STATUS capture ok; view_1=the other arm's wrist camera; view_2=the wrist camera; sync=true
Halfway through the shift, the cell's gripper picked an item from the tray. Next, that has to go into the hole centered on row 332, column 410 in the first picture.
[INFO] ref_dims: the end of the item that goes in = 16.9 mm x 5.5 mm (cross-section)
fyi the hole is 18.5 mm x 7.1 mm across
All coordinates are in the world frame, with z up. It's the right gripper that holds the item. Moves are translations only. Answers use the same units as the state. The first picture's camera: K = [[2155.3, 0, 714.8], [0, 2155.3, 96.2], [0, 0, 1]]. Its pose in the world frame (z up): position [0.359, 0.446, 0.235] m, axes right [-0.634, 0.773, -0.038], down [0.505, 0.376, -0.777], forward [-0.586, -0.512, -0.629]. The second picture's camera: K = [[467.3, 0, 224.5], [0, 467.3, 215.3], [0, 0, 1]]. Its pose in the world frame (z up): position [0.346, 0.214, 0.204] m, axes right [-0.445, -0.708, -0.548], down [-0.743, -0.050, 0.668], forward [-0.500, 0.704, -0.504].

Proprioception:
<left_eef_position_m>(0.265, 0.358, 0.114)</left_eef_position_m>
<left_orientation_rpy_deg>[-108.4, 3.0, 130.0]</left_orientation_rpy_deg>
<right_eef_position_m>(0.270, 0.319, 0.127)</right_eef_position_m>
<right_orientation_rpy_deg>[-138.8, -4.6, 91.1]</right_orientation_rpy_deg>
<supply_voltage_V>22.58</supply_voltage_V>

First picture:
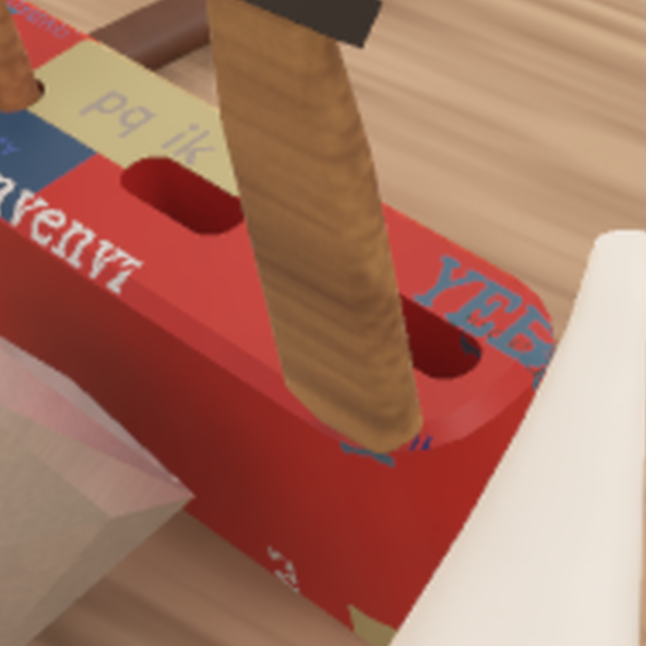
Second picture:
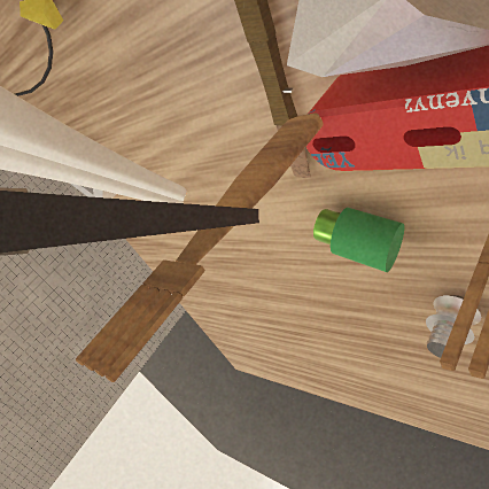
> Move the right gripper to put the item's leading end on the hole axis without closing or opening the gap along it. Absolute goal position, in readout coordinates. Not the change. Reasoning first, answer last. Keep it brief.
Now at (0.270, 0.319, 0.127)
Move by (-0.013, -0.006, 0.000)
x: 0.270 - 0.013 = 0.257
y: 0.319 - 0.006 = 0.313
z: 0.127 + 0.000 = 0.127
Answer: (0.257, 0.313, 0.127)
